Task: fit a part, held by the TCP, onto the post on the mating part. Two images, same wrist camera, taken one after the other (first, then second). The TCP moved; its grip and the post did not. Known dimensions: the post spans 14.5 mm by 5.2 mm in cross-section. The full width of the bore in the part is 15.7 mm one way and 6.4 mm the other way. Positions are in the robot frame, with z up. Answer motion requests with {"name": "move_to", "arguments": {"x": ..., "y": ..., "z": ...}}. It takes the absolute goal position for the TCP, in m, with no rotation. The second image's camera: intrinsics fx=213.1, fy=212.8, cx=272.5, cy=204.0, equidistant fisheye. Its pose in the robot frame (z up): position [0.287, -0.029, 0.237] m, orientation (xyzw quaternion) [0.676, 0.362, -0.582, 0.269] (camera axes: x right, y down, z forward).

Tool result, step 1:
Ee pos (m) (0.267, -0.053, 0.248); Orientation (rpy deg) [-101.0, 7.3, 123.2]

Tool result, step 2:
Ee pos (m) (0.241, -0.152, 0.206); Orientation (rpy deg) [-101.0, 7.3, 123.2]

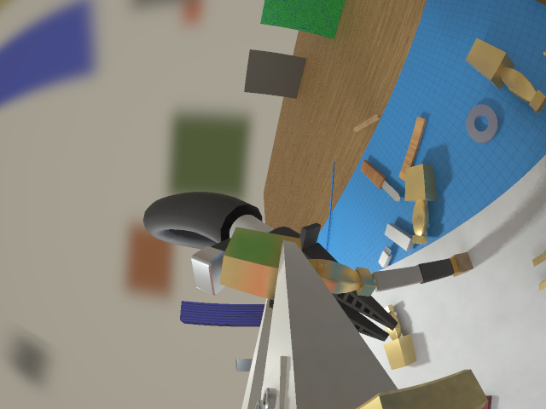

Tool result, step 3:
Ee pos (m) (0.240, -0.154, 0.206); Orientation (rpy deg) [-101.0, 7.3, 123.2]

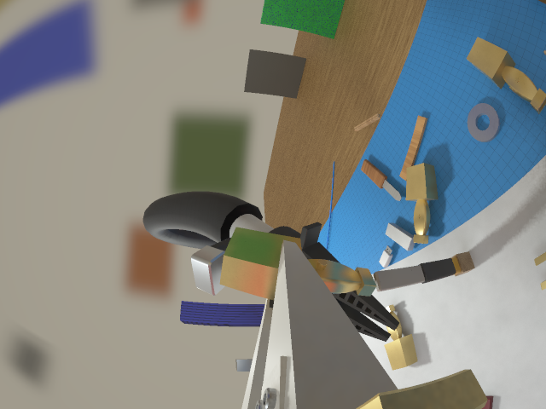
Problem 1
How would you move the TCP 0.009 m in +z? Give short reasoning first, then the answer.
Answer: Now at (0.240, -0.154, 0.206)
Move by (0.000, 0.000, 0.009)
x: 0.240 + 0.000 = 0.240
y: -0.154 + 0.000 = -0.154
z: 0.206 + 0.009 = 0.215
So: {"name": "move_to", "arguments": {"x": 0.240, "y": -0.154, "z": 0.215}}
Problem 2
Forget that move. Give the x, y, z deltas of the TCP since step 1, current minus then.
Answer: (-0.027, -0.101, -0.042)
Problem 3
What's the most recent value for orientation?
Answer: [-101.0, 7.3, 123.2]
